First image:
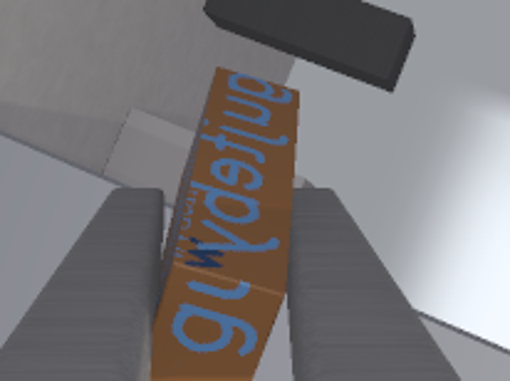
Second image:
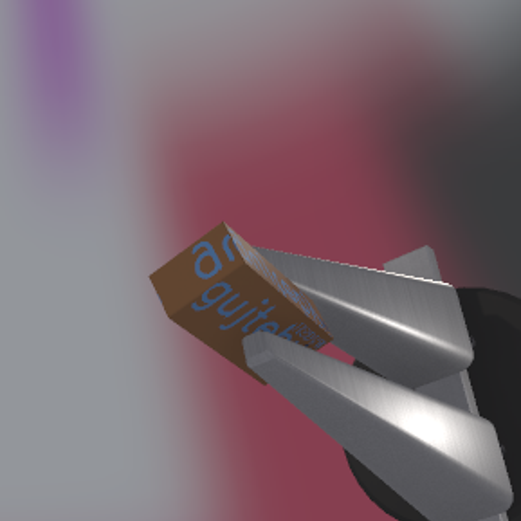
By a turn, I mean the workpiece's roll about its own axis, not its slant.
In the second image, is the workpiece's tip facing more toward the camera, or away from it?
toward

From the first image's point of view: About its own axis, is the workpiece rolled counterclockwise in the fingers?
no

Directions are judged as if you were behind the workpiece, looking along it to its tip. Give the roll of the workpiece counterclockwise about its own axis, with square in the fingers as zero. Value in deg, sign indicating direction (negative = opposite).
-16
